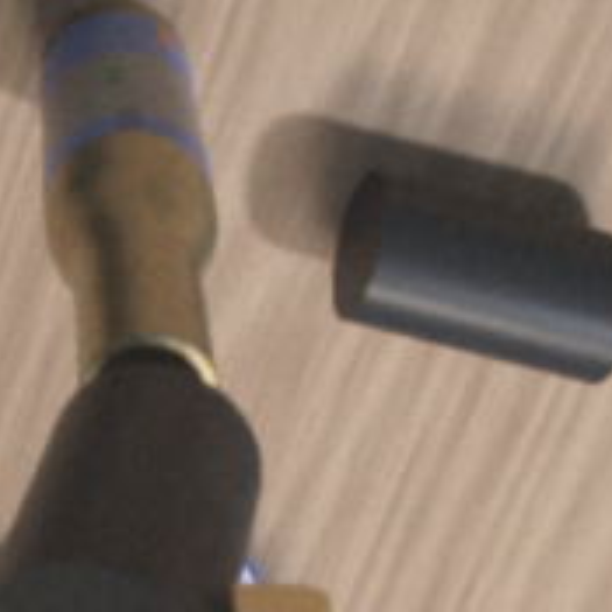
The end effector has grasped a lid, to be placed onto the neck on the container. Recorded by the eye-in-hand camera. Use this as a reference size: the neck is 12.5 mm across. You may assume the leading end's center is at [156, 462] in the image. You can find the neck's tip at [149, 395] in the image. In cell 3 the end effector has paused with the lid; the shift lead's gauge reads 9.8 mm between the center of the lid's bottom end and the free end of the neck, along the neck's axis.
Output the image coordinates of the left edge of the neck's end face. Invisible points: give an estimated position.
[79, 401]

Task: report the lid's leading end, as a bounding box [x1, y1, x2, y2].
[51, 362, 263, 560]

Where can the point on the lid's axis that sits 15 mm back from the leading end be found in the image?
[125, 557]

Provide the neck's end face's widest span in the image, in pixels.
141

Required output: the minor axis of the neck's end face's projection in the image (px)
123

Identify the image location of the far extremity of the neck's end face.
[155, 456]

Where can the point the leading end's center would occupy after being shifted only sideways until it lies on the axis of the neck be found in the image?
[156, 460]

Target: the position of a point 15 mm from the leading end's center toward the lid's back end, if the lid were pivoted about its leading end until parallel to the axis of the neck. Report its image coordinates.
[168, 577]

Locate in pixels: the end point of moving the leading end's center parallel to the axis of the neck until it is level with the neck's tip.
[149, 396]

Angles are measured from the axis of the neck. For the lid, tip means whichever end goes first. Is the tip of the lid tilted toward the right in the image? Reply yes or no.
yes

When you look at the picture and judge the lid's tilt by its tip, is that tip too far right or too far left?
The tip is too far right.

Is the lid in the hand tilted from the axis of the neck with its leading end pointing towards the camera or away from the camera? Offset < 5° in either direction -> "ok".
Away

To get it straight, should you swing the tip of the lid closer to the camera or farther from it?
closer

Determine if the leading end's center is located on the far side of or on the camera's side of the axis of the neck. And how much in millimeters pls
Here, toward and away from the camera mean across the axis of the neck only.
0 mm
